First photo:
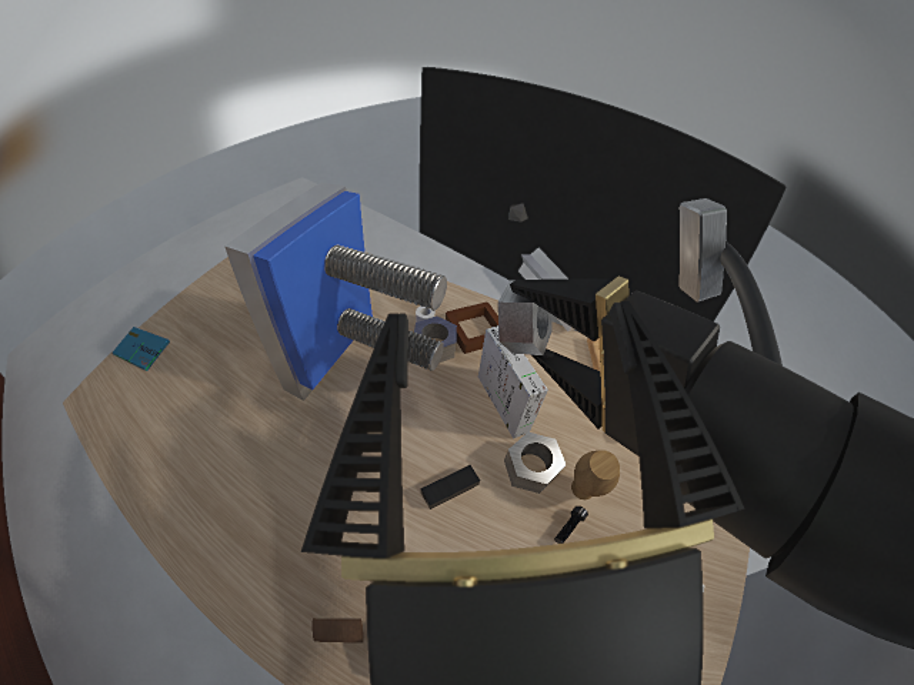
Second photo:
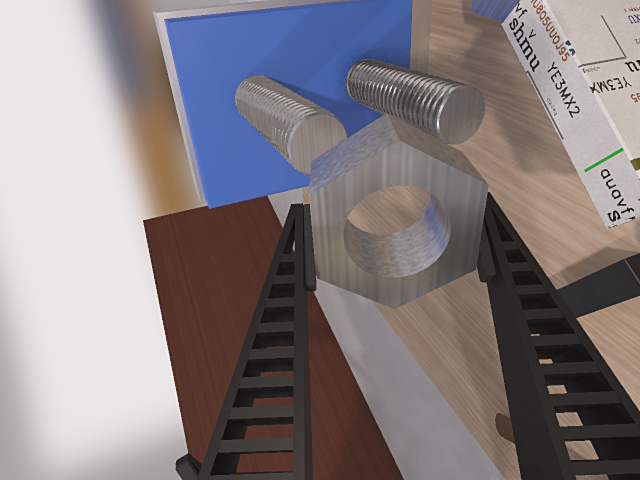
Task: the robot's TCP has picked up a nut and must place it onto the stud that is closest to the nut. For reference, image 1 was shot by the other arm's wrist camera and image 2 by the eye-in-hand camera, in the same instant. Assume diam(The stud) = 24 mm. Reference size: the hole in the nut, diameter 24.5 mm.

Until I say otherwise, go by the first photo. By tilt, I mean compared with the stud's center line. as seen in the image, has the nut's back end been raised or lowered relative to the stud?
it's been raised.
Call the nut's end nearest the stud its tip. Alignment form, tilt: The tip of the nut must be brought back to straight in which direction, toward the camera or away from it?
The tip must be brought back 16° toward the camera.
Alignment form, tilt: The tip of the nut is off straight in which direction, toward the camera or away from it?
The tip is off straight by 16° away from the camera.
